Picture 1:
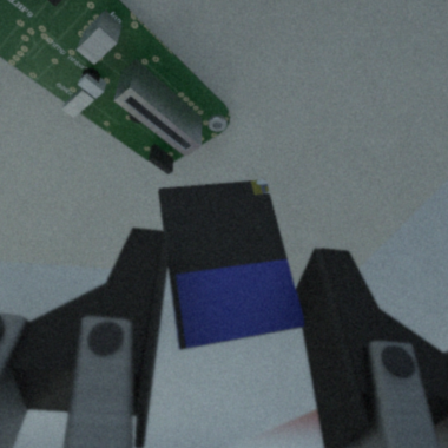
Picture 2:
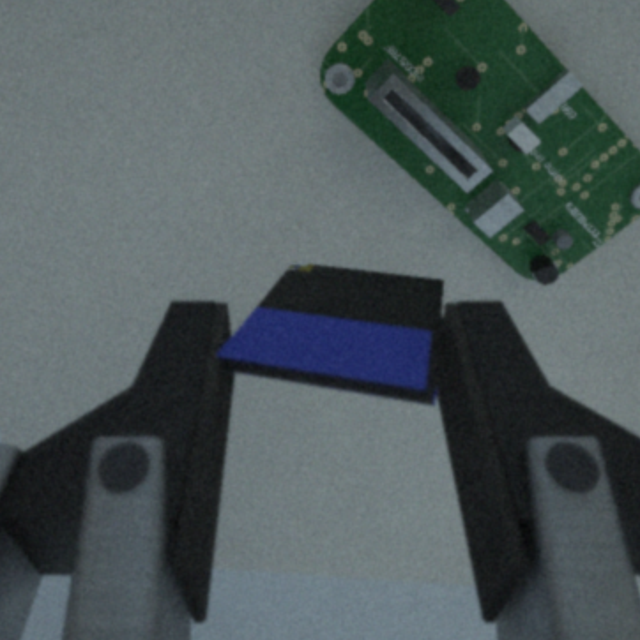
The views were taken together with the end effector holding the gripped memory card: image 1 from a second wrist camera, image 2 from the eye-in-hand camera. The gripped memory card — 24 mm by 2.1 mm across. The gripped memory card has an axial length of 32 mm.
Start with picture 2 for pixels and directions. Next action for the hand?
Tilt the gripped memory card's tail end 8 deg right and 14 deg to the far side, pivoting on its leading end. Roll it 42 deg clockwise, as seen from its tail end. Shift the gripped memory card 16.7 mm right and 8.2 mm to the near side. Then slide it straight in.

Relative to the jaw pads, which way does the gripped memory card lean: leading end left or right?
Right
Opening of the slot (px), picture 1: [160, 125]
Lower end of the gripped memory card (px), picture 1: [213, 185]
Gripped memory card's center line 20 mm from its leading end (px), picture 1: [231, 274]
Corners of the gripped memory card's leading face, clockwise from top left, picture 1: [158, 187], [265, 178], [263, 183], [158, 192]
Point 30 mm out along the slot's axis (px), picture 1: [150, 207]
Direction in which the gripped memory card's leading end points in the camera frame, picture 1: [-0.18, -0.89, 0.42]
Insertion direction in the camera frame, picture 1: [-0.01, -0.78, 0.62]
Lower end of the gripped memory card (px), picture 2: [366, 276]
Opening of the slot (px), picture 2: [432, 136]
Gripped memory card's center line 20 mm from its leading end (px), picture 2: [342, 331]
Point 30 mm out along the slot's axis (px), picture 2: [461, 200]
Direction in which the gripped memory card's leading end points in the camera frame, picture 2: [0.24, -0.28, 0.93]
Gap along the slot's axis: 31.8 mm
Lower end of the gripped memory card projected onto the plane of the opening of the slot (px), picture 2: [359, 193]
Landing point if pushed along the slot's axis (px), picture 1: [212, 95]

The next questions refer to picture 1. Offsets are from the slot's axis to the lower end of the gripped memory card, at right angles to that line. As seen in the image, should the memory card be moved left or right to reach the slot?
Left

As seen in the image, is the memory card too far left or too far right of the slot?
Too far right
